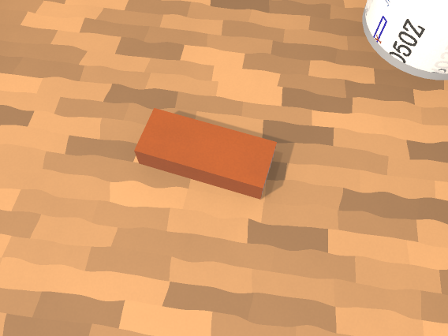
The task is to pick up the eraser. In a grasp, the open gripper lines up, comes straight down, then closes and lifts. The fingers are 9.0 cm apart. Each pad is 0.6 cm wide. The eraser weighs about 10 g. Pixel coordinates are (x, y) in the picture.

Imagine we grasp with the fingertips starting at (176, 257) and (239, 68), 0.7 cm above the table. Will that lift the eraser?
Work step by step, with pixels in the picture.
Way in: clear.
The fingers overlap it by 0.5 cm from their tips.
Width at the pads: 2.0 cm
Once gripped, the pads press on it head-on.
Weight: about 10 g
Center of mass: (206, 153), 0.2 cm horizontally from the middle of where it's gripped
The pads can hold that.
Answer: Yes
